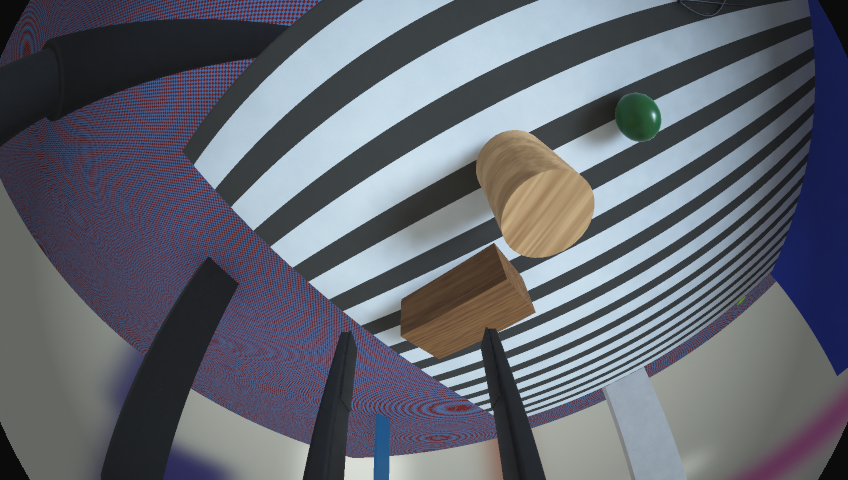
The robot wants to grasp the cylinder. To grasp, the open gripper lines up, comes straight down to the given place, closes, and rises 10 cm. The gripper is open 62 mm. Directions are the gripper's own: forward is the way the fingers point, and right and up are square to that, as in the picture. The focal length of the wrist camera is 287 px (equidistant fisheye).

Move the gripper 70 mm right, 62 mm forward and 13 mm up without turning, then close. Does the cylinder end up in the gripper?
No.

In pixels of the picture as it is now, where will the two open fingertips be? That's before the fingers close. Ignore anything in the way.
[480, 238] and [568, 236]

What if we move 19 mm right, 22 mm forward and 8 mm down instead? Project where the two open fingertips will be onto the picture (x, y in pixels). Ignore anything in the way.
[395, 315] and [506, 310]

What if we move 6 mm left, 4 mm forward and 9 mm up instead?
[339, 322] and [471, 319]

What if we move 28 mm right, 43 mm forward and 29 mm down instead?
[413, 309] and [506, 305]

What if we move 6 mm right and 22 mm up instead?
[359, 312] and [503, 307]

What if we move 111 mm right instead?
[570, 327] and [650, 312]

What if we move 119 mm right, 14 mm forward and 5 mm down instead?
[570, 311] and [644, 299]

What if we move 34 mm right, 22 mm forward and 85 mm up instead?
[423, 144] and [578, 151]

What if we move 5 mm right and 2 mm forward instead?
[365, 337] and [492, 333]
